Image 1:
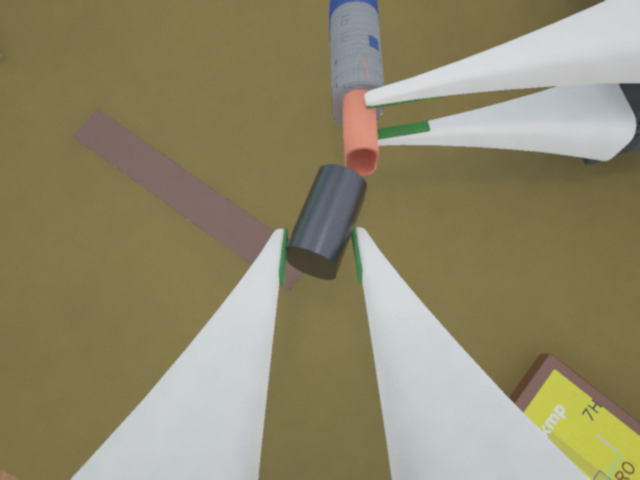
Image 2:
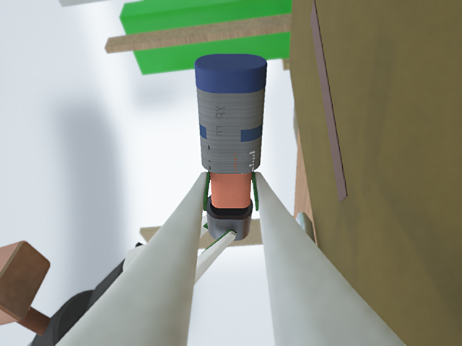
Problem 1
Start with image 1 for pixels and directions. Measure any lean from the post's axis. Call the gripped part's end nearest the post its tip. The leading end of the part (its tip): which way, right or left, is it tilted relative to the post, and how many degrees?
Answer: Right, 21.2°
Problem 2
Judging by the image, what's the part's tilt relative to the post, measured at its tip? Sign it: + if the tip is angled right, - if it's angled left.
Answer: 21.2°
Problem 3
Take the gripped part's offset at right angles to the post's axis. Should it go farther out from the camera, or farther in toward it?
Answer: Farther out from the camera, 1 mm.
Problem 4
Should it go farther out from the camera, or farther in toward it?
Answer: Farther out from the camera, 1 mm.
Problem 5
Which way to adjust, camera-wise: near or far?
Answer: Far.
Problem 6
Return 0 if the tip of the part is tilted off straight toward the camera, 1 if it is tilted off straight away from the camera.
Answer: 1
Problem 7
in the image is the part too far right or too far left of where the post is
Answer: too far left
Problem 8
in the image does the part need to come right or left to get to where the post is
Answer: right
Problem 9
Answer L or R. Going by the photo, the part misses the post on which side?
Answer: L
